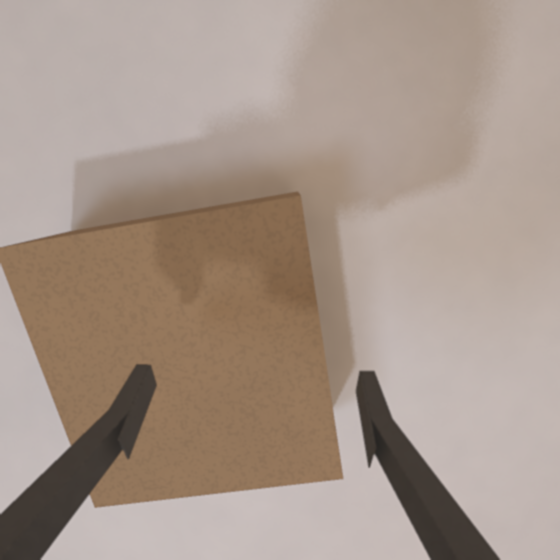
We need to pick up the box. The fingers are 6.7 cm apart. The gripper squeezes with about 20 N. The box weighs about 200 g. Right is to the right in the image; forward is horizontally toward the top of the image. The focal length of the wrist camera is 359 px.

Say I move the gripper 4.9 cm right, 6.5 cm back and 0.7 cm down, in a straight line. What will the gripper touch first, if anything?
Nothing

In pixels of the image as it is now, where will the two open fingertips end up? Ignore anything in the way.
(298, 514) and (470, 520)

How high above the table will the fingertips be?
7.4 cm

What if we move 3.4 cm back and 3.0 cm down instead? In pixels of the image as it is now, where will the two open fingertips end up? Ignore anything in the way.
(186, 408) and (340, 413)

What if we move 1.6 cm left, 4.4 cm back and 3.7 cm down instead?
(158, 417) and (303, 421)

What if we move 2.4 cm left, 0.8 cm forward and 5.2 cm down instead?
(141, 301) and (285, 304)

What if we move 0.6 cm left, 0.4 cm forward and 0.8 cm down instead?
(143, 353) and (335, 359)
